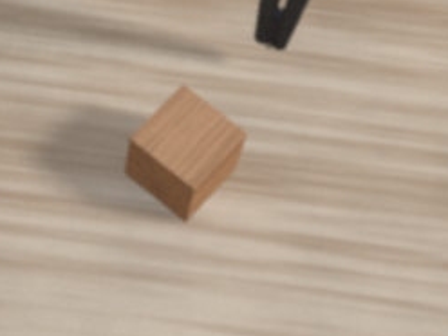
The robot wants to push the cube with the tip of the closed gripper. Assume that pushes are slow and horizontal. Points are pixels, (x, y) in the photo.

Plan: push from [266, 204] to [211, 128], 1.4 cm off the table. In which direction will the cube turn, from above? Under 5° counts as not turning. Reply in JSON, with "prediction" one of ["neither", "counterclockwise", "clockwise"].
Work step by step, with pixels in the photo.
In the photo, it goes mostly up.
The center of mass is at [184, 153].
The push's line passes right of the center of mass.
Pushing up, right of the center of mass, turns it counterclockwise.
Answer: {"prediction": "counterclockwise"}
